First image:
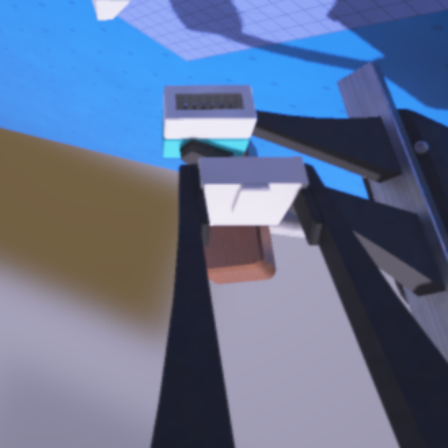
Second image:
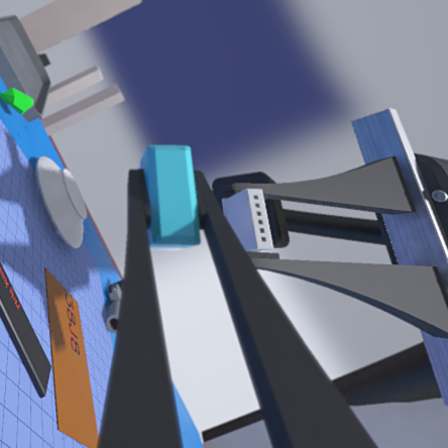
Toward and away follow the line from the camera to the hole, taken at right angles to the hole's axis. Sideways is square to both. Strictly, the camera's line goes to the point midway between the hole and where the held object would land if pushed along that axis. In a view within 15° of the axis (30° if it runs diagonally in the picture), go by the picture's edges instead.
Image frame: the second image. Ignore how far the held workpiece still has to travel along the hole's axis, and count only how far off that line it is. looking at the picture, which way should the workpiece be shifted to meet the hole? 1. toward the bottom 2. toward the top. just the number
2

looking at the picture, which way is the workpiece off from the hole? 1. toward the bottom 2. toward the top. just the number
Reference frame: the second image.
1

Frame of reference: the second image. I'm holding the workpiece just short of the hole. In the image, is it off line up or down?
down

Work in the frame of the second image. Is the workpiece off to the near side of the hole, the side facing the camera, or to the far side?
far
